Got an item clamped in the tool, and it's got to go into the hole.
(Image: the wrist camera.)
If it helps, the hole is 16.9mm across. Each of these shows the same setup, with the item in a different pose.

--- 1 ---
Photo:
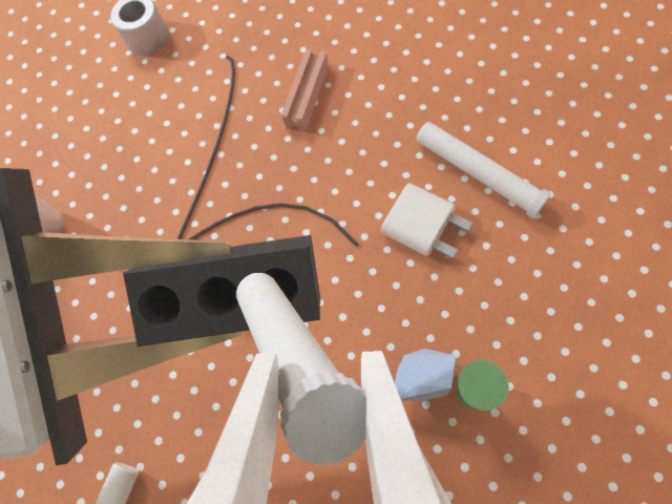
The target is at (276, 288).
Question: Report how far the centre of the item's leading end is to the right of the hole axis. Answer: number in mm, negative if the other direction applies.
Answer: -6.9
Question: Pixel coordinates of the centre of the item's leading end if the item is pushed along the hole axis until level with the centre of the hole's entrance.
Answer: (259, 287)

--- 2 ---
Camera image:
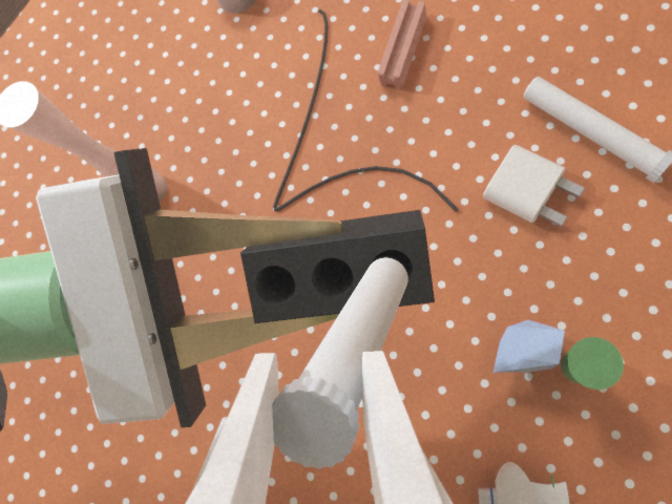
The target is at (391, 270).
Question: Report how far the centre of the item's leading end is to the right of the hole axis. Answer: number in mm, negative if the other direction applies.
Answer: -1.5
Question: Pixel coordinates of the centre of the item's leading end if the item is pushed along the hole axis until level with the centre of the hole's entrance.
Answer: (387, 272)

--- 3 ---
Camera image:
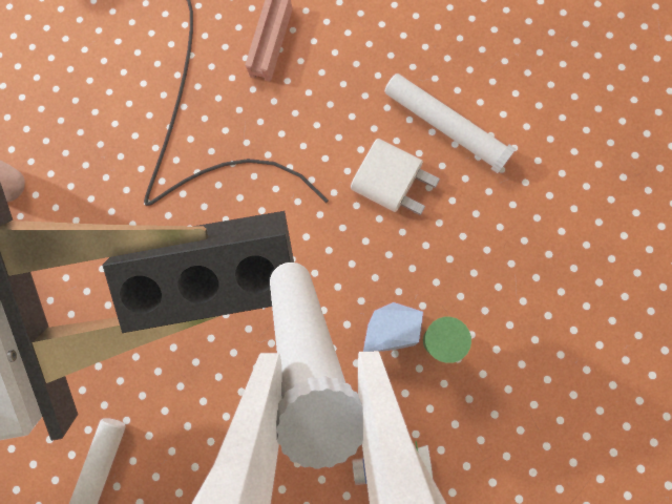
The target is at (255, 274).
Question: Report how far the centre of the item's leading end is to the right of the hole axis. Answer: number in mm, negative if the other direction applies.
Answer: 14.3
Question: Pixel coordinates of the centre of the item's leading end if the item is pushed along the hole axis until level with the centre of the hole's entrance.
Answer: (290, 268)

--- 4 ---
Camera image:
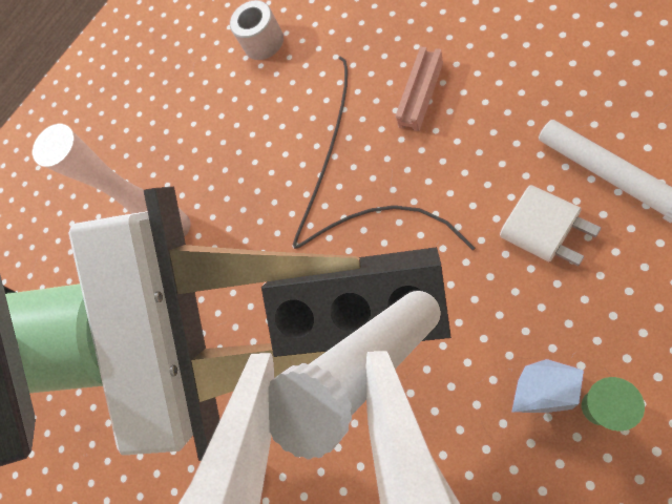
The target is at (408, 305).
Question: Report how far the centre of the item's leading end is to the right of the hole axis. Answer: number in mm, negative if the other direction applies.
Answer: 4.6
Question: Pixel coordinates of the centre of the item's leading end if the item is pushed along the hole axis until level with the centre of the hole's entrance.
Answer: (419, 303)

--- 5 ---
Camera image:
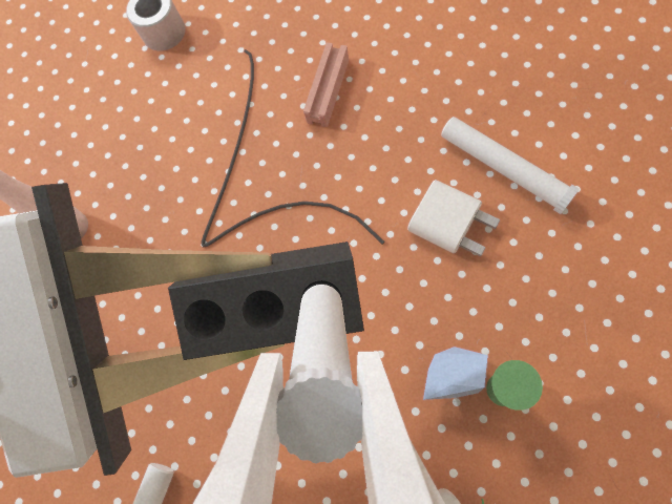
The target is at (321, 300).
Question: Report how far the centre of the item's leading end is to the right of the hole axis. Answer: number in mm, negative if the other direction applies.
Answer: 0.0
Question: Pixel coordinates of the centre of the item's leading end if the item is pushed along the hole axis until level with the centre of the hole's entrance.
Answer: (321, 300)

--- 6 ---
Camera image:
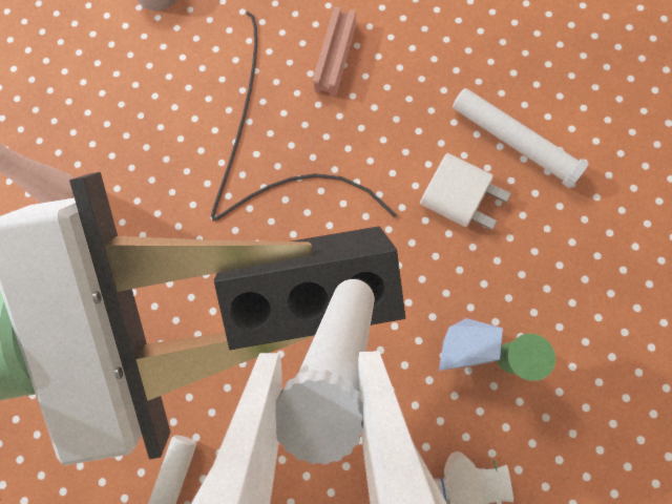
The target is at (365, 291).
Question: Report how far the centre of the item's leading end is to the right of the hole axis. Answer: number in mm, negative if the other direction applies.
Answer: -5.5
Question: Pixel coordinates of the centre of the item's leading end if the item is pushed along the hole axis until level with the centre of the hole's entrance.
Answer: (351, 290)

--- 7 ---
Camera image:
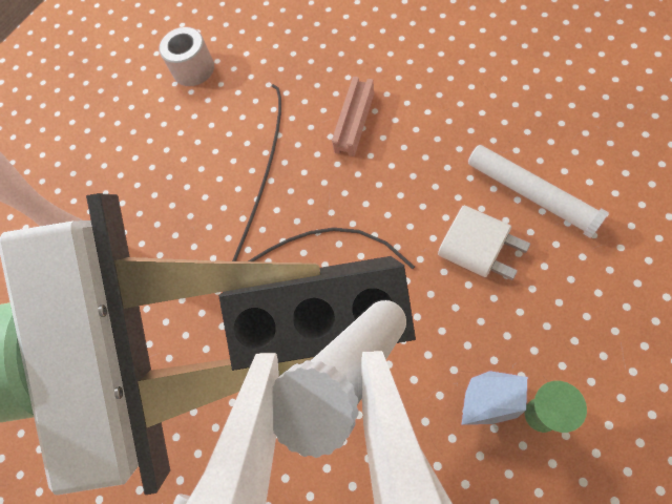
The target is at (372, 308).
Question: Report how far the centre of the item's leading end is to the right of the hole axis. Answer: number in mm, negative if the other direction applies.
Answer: 4.8
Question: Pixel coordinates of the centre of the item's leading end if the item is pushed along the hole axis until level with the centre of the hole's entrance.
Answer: (384, 317)

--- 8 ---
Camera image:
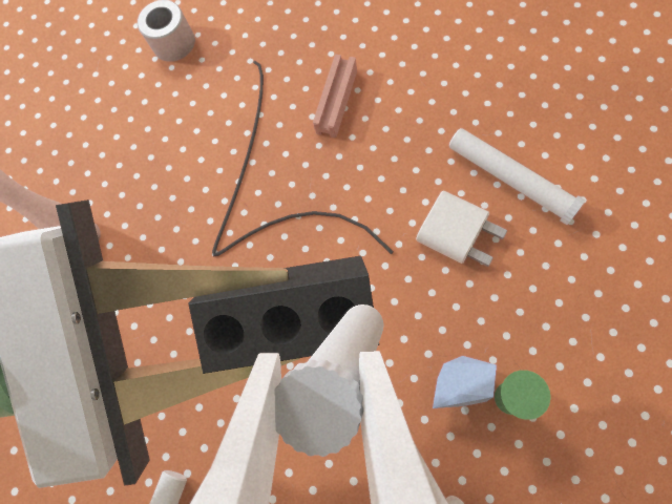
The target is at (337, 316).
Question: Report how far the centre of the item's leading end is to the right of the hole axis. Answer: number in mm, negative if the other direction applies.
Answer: 9.7
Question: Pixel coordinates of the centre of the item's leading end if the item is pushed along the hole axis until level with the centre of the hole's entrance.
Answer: (361, 316)
